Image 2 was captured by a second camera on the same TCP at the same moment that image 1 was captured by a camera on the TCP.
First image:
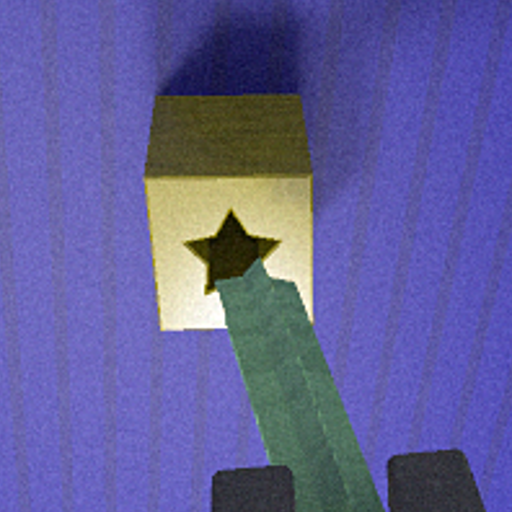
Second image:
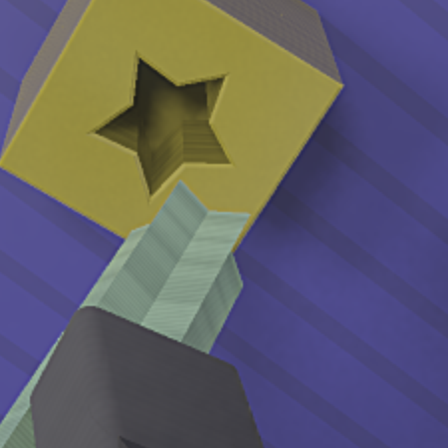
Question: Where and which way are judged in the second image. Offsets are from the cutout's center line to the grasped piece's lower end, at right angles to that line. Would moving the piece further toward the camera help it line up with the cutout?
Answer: Yes

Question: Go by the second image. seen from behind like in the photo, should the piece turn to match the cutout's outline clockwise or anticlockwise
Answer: anticlockwise

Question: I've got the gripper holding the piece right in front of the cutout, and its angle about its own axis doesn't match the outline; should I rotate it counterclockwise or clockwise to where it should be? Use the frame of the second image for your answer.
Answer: Rotate it 9° counterclockwise.

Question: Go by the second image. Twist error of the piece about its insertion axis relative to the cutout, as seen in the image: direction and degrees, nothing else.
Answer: clockwise 9°

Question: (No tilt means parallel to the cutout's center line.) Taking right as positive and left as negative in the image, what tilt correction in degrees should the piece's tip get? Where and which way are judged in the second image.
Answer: -14°

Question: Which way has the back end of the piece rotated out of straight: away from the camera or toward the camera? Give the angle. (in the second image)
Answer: Away from the camera, 4°

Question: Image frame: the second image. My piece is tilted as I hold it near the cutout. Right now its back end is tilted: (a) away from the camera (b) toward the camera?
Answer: a

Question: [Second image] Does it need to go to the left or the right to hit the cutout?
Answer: left

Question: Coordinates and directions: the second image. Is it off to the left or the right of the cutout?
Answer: right
